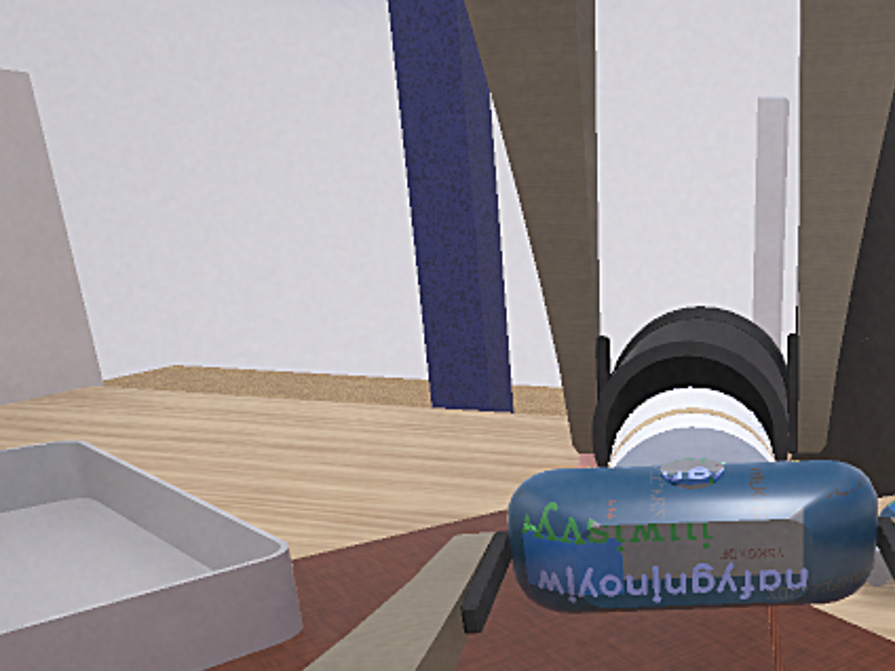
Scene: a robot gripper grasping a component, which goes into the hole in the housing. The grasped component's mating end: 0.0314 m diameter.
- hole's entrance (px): (689, 440)
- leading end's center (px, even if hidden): (692, 465)
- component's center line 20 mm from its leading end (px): (693, 501)
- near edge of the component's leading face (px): (713, 392)
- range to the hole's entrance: 18.0 cm
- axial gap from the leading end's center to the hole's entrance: 0.5 cm
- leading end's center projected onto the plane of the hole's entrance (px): (694, 456)
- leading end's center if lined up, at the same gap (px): (687, 448)
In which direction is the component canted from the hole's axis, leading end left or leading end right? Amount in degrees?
5 degrees left
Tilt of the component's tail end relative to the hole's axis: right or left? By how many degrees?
5 degrees right
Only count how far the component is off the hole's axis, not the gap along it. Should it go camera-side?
Yes.
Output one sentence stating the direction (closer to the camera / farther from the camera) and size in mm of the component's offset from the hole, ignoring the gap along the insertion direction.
The component is 3 mm farther from the camera.
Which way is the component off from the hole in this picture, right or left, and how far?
Right, 2 mm
